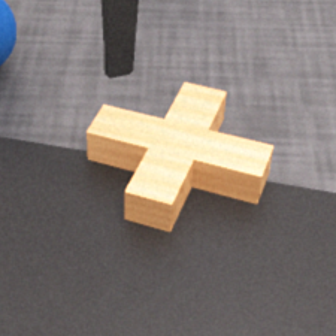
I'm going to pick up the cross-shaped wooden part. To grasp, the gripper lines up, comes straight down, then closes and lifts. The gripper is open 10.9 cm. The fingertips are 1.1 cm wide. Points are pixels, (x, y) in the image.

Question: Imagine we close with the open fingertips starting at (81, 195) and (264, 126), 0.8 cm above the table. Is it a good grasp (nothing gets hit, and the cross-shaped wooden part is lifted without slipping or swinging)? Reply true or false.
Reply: true
